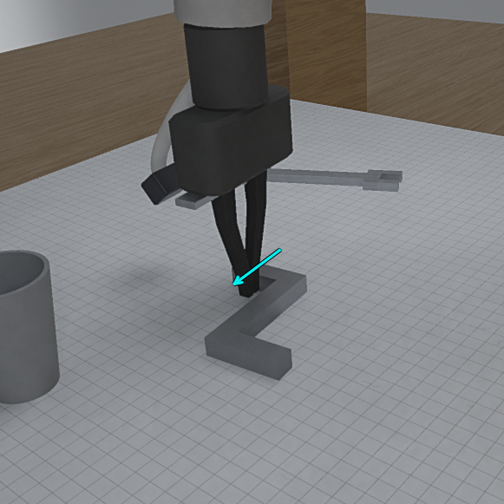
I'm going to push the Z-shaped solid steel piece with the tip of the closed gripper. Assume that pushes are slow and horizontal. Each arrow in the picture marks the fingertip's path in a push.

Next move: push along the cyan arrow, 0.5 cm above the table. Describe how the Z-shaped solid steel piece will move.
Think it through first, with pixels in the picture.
The push goes from (279, 250) to (234, 283).
In the picture, it goes mostly left.
The center of mass is at (259, 313).
The push's line passes above the center of mass.
Pushing left, above the center of mass, turns it counterclockwise.
Answer: It slides, and turns counterclockwise by about 15° (seen from above).
